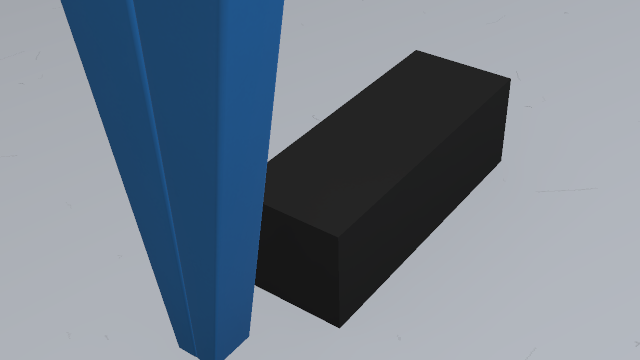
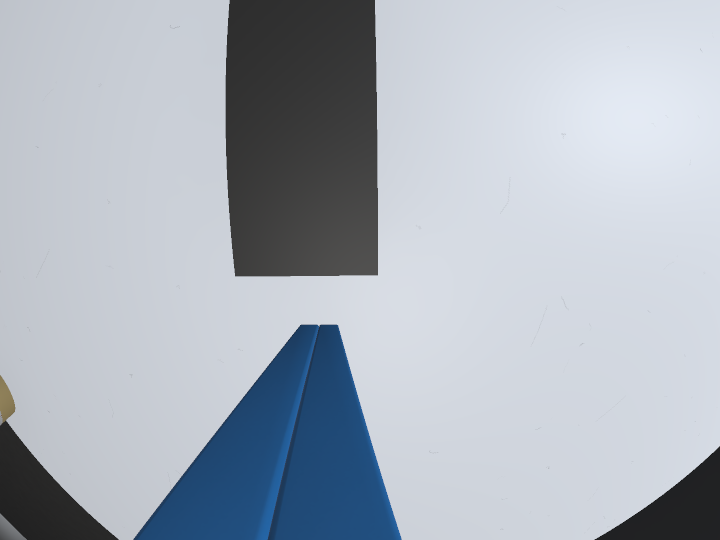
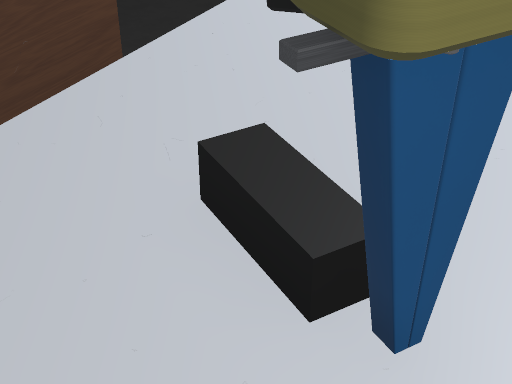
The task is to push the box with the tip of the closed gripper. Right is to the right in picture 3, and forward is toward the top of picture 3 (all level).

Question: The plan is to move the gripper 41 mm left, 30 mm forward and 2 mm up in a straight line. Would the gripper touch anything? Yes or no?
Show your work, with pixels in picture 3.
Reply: Path of the gripper's tip: (396, 339) to (282, 281)
Height above the table: 9 mm to 10 mm
After 26 mm, a finger hits the box at (326, 252).
Answer: Yes
